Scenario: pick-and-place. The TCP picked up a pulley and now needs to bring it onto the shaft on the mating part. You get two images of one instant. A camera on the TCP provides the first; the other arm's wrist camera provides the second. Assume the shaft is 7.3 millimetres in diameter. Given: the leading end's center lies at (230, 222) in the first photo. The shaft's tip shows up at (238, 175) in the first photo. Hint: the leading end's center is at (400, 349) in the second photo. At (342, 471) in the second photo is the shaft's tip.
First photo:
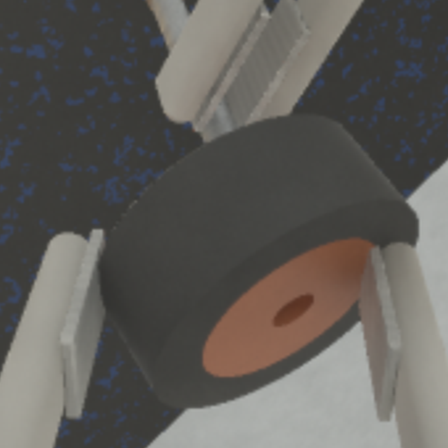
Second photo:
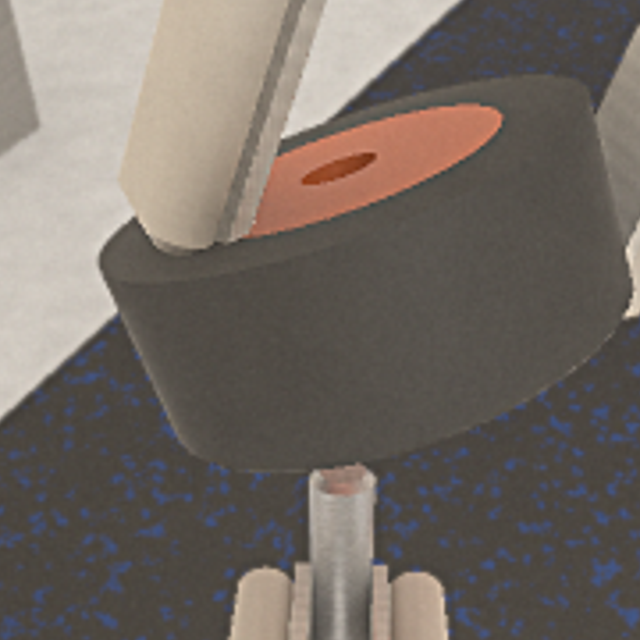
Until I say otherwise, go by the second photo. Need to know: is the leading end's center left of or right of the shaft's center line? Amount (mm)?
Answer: Right, 6 mm
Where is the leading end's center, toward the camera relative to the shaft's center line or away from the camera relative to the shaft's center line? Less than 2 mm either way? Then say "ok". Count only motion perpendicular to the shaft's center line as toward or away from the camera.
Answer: ok
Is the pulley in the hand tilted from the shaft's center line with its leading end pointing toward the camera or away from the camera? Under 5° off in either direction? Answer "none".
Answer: none
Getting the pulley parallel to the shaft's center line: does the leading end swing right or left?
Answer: Left
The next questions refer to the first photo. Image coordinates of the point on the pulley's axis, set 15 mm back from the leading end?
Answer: (277, 288)
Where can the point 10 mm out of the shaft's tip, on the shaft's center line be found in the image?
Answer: (252, 210)
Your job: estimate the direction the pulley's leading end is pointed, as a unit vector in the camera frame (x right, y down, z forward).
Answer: [-0.55, -0.71, 0.44]
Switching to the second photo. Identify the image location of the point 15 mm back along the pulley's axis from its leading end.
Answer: (354, 215)
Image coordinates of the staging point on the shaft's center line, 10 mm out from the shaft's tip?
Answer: (343, 391)
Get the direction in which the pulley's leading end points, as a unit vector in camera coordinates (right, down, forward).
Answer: [0.30, 0.82, 0.50]
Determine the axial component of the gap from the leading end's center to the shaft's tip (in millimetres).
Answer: 15 mm
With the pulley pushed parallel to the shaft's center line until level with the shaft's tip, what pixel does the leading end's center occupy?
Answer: (395, 472)
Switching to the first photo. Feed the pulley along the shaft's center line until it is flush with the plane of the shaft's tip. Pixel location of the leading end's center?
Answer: (210, 168)
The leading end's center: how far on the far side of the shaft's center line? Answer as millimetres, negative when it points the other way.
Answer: -4
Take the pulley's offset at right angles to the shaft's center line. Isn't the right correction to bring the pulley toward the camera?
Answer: No
